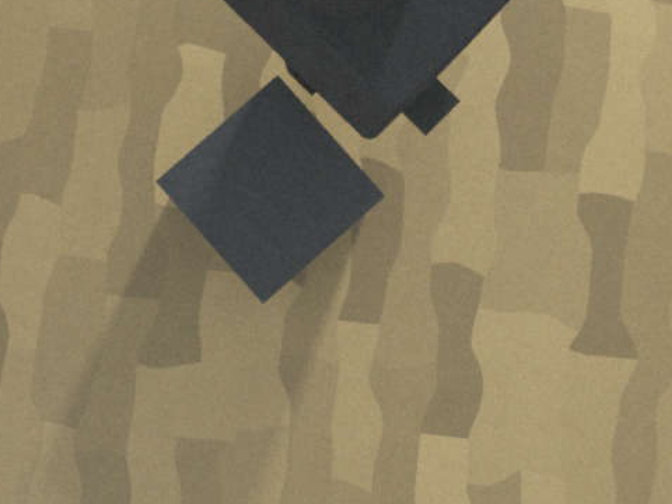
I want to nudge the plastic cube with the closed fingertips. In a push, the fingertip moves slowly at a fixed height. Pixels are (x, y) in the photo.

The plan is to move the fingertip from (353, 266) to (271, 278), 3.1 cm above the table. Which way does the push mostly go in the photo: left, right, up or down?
left

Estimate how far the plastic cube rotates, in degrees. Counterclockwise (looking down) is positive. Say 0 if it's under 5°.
-21
